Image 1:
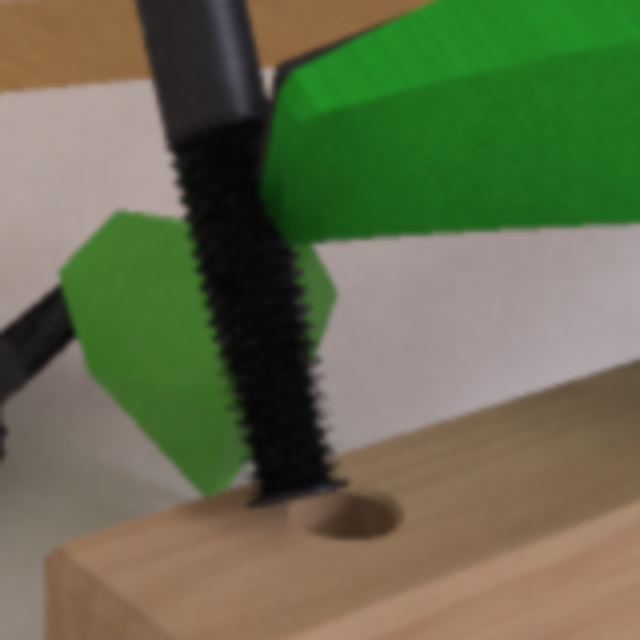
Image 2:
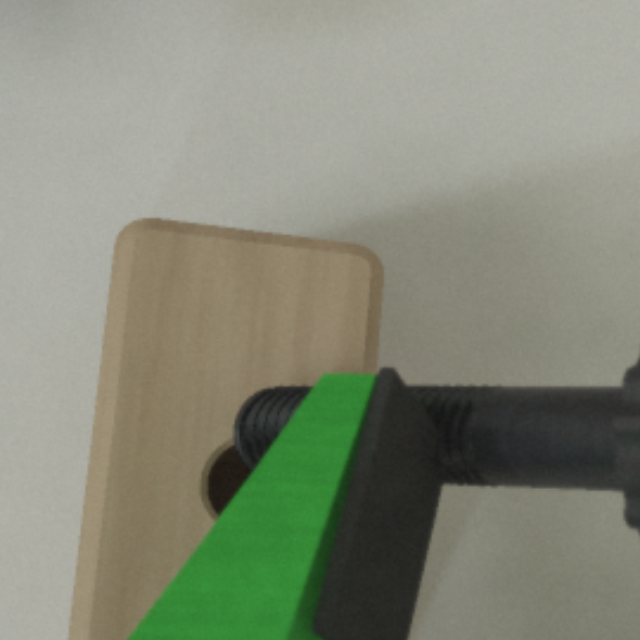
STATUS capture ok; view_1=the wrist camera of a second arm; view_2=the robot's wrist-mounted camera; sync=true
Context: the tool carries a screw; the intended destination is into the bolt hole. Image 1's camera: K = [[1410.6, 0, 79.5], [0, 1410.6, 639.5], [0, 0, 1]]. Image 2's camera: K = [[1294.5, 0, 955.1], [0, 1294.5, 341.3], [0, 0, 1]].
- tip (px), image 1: (298, 498)
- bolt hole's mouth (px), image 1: (342, 510)
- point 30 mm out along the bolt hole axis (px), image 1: (383, 191)
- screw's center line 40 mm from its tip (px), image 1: (203, 61)
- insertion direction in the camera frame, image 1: [-0.01, 0.83, 0.56]
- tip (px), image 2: (273, 431)
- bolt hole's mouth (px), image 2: (261, 483)
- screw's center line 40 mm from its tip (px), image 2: (558, 437)
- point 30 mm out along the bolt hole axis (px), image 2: (298, 466)
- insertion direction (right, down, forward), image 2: [-0.55, 0.14, 0.82]
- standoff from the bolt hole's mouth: 2.7 mm
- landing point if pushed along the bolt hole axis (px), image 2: (270, 433)
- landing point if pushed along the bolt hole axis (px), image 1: (295, 523)

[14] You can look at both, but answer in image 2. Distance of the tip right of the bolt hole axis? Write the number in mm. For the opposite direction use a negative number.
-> 0.4

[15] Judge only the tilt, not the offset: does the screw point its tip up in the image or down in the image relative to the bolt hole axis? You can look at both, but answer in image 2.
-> up

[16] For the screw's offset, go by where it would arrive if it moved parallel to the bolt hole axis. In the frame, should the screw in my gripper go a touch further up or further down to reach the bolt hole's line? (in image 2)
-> down

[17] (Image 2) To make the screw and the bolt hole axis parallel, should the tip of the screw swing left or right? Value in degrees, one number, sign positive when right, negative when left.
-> 31

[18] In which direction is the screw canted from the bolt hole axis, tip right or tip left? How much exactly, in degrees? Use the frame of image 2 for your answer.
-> left, 31 deg

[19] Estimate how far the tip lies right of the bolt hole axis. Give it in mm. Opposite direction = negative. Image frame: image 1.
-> -4.2

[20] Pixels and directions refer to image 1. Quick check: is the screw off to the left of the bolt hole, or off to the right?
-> It's off to the left.

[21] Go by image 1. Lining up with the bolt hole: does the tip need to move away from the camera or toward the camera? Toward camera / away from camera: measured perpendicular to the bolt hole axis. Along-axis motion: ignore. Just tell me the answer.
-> away
